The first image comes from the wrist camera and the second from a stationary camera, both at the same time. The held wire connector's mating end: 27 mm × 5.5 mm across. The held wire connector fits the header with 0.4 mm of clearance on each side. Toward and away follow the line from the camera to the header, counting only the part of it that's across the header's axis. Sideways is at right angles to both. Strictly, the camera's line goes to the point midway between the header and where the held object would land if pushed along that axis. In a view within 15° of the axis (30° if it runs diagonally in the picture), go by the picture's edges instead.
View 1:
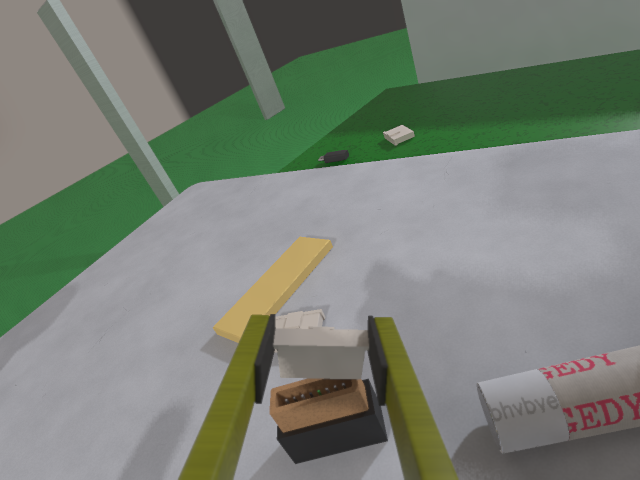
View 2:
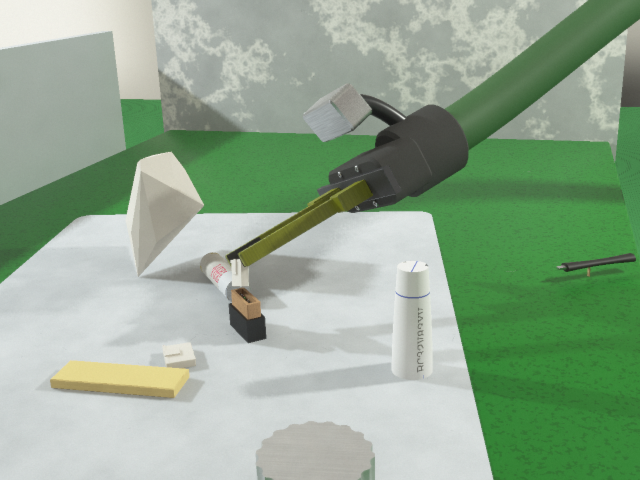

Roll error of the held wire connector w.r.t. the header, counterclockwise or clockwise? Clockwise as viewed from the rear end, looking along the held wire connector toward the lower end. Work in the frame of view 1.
Clockwise
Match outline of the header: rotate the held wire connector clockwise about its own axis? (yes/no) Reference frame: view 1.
No
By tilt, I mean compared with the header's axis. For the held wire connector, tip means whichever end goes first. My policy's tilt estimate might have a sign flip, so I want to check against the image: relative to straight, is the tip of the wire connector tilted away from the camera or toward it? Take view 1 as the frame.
The tip is tilted away from the camera.
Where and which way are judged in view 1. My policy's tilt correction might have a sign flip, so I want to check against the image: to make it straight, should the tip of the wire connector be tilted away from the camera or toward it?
The tip should be tilted toward the camera.
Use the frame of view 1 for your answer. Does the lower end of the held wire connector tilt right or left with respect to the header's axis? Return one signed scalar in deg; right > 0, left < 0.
-14
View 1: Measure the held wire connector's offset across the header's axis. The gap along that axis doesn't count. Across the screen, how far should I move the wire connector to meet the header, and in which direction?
5.3 mm to the left
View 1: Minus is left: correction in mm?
-5.3 mm
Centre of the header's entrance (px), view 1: (312, 389)
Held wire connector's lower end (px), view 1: (320, 371)
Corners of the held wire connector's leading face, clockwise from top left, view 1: (281, 363), (360, 364), (361, 379), (280, 378)
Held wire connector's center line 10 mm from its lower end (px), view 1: (321, 354)
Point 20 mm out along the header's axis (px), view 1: (291, 352)
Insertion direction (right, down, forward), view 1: [0.34, 0.79, 0.51]
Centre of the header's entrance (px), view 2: (245, 295)
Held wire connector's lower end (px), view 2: (240, 286)
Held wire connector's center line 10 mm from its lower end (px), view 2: (239, 272)
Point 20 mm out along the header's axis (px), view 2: (243, 270)
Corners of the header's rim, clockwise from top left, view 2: (234, 290), (242, 288), (256, 301), (248, 303)
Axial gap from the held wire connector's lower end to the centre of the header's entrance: 5.9 mm
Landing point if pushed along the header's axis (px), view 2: (240, 293)
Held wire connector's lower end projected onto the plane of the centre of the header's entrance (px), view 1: (326, 382)
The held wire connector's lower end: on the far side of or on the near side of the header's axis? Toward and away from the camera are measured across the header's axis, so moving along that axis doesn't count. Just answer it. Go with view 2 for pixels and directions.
Far side
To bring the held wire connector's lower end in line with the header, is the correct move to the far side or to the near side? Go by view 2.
Near side
